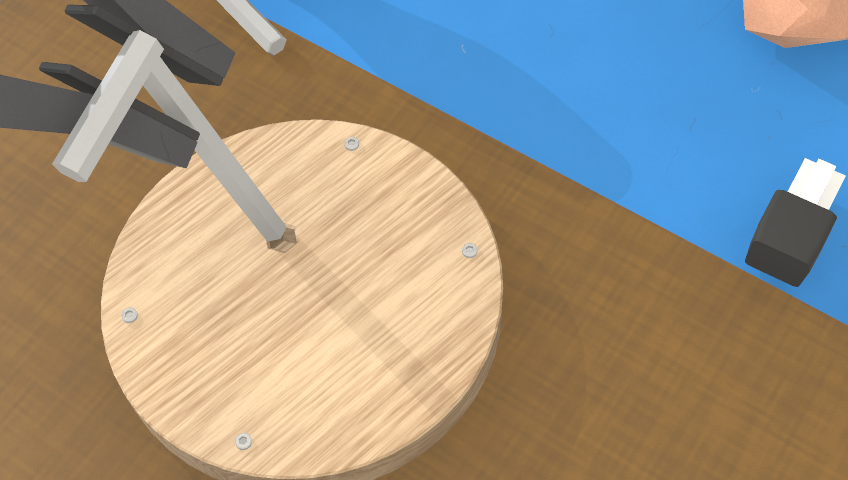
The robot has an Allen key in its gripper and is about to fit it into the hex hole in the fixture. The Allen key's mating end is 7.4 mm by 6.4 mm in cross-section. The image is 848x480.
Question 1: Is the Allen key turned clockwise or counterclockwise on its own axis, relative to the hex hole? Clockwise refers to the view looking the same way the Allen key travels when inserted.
counterclockwise
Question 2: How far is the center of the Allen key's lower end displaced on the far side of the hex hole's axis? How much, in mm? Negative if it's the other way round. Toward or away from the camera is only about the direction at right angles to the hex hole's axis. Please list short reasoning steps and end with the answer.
Tip at x=273, y=230, hex hole at x=282, y=237
Gap along the axis ≈ 0.8 mm
Pushed straight in, it lands at x=274, y=231
Its miss has a component of 7.4 px away from the camera
Scale that way ≈ 3.23 px/mm
Offset = 7.4 / 3.23 = 2.3 mm
Answer: +2.3
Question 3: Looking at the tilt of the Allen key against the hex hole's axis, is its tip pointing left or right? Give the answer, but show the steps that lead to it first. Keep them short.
Tip at x=273, y=230
50 mm back along its center line: x=200, y=134
If it were straight, that would be at x=242, y=121
The difference has a component of 44.8 px left
At about 4.42 px/mm, that's 44.8 / 4.42 = 10.1 mm
Its tail end leans asin(10.1 / 50) = 12° that way, so its tip points right
Answer: right
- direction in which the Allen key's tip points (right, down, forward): [0.23, 0.43, 0.87]
